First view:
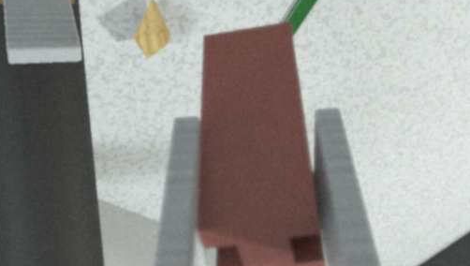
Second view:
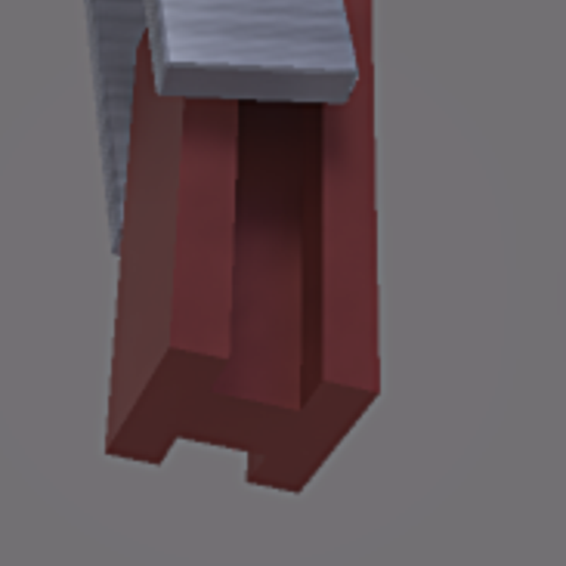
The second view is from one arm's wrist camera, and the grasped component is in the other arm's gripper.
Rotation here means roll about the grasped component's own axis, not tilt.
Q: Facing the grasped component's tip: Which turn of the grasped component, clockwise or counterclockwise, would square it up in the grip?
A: counterclockwise
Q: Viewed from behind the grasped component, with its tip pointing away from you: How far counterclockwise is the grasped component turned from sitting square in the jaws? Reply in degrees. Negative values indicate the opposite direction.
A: 7
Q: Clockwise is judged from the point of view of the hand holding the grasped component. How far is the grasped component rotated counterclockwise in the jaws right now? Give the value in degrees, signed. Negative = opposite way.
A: 7
